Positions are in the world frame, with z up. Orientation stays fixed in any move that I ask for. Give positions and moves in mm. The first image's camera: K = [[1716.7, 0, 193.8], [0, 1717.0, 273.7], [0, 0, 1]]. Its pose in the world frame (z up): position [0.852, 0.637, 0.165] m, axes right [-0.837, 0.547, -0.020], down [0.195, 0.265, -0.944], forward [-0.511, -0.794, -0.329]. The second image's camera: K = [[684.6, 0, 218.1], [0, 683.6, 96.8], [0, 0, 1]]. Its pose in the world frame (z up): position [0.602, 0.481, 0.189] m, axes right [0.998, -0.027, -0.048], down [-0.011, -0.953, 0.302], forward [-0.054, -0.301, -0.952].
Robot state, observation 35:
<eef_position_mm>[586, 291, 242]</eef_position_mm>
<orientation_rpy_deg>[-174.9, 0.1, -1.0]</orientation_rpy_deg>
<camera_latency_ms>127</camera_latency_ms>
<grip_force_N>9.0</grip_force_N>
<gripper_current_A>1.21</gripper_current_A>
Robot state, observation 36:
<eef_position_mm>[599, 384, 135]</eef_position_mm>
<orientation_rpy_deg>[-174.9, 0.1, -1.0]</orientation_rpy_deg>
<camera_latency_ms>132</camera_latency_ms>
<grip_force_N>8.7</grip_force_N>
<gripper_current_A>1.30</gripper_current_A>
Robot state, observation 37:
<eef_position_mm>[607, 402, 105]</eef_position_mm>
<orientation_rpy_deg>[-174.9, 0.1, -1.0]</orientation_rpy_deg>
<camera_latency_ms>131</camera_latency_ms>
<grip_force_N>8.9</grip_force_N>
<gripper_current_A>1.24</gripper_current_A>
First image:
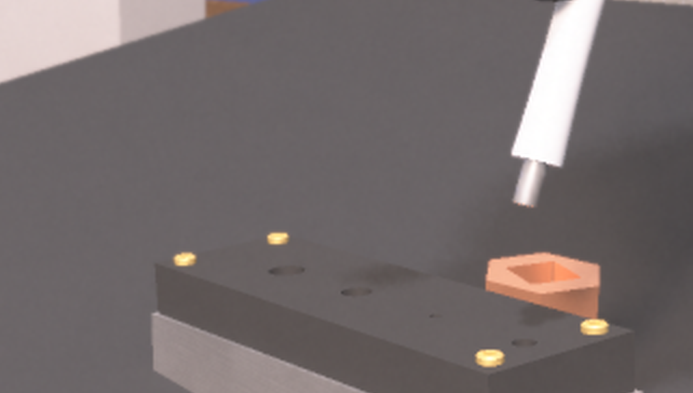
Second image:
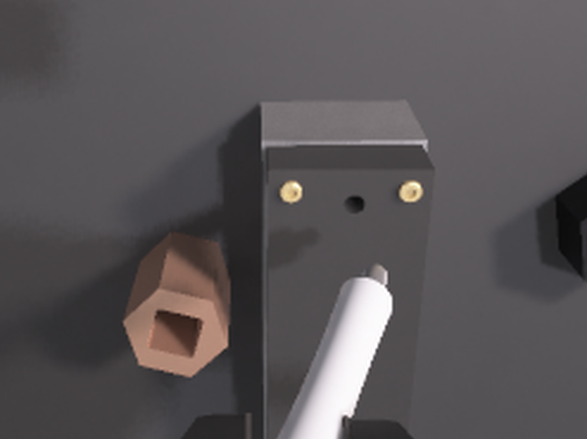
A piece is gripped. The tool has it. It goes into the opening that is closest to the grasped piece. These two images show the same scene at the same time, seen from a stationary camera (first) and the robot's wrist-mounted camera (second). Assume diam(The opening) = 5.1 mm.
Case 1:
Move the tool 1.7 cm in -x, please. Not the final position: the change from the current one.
[-17, 0, 0]
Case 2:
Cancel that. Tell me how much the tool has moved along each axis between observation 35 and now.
[21, 111, -137]
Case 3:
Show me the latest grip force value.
8.9 N
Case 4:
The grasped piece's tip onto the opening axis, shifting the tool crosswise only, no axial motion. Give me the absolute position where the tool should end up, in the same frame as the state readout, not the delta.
[607, 401, 105]
